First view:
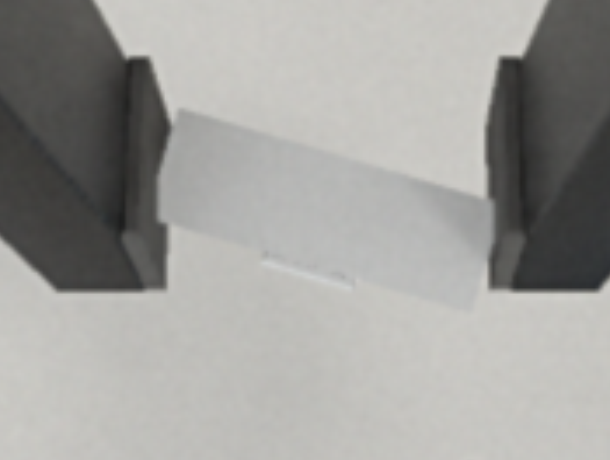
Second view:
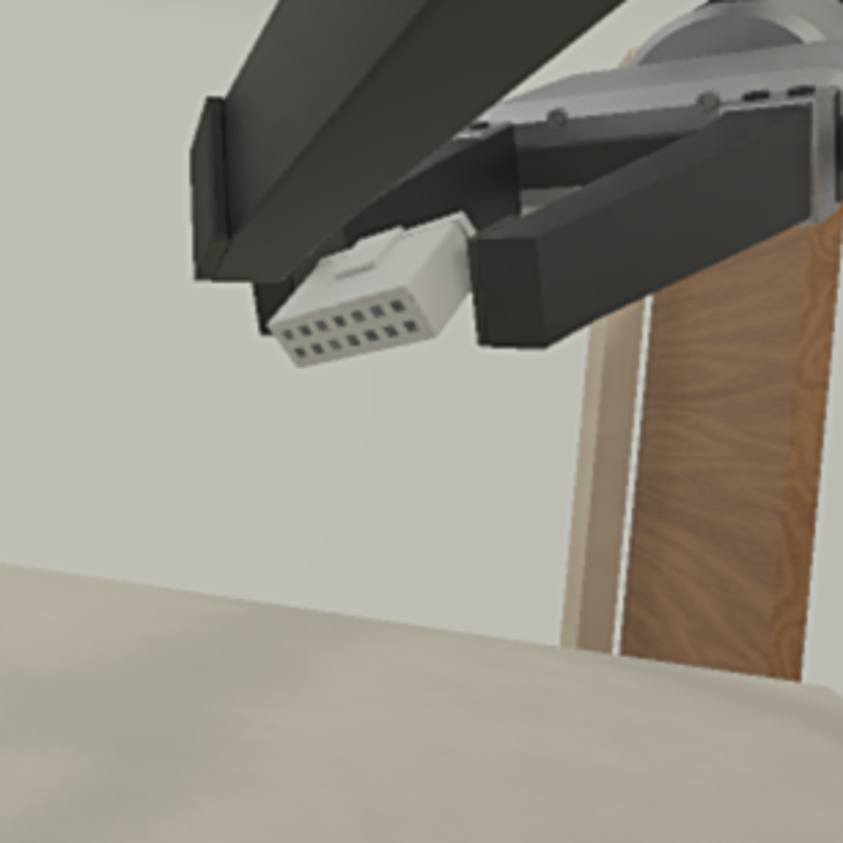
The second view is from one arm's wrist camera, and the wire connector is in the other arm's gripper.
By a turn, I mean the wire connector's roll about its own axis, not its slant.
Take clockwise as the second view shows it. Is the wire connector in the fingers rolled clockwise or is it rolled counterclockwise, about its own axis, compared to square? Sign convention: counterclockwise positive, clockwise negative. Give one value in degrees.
16

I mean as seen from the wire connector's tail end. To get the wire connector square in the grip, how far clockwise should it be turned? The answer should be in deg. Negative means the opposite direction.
-16

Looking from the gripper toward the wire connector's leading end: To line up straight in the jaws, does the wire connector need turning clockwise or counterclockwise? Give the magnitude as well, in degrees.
16 degrees counterclockwise

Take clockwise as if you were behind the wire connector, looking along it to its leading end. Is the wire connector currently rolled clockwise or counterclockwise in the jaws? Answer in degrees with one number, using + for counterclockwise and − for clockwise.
-16
